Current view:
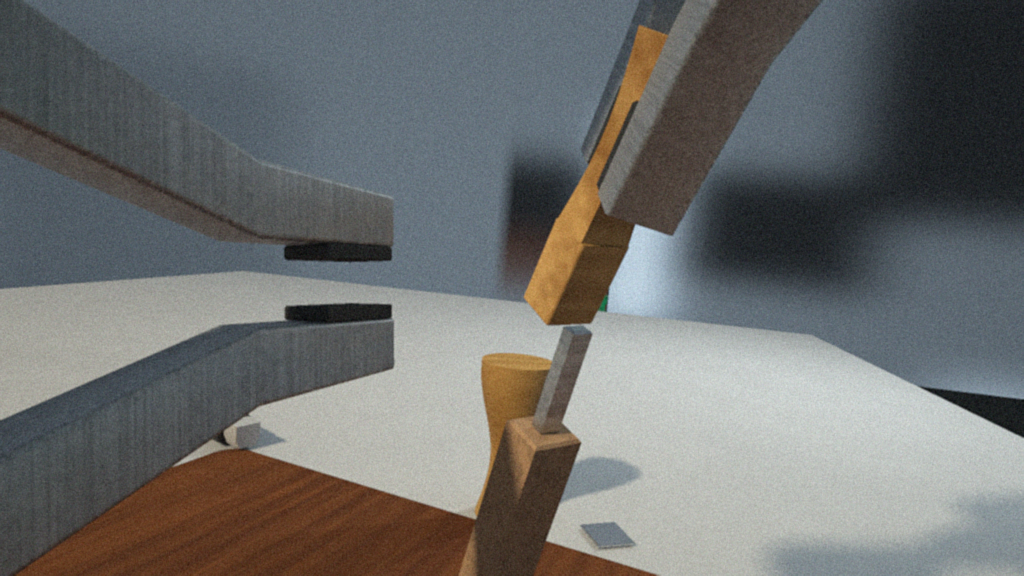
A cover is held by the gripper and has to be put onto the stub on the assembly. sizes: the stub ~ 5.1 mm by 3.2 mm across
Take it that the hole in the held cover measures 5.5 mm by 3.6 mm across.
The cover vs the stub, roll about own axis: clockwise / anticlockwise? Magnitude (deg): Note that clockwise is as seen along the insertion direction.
Clockwise, 1 degree
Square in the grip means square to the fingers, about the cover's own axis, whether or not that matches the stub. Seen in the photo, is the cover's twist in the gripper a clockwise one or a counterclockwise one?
It's a counterclockwise twist.
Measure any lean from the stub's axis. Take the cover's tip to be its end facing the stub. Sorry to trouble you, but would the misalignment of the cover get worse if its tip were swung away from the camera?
Yes
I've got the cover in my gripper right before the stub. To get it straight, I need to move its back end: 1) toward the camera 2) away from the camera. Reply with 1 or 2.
2
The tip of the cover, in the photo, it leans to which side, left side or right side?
left
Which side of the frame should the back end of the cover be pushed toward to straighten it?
Left
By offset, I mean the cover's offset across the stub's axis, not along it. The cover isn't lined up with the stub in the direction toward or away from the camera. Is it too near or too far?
Too near
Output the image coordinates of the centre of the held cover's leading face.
(557, 311)
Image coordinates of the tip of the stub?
(578, 328)
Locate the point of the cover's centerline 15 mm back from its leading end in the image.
(588, 242)
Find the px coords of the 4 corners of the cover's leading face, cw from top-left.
(522, 297), (566, 296), (592, 324), (546, 326)
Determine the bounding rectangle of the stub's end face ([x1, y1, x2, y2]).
[566, 325, 590, 331]
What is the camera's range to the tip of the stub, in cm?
11.6 cm
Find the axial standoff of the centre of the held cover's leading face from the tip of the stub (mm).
3.5 mm
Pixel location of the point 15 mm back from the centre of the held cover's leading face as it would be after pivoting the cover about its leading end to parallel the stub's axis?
(581, 235)
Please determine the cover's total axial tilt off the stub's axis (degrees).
11 degrees
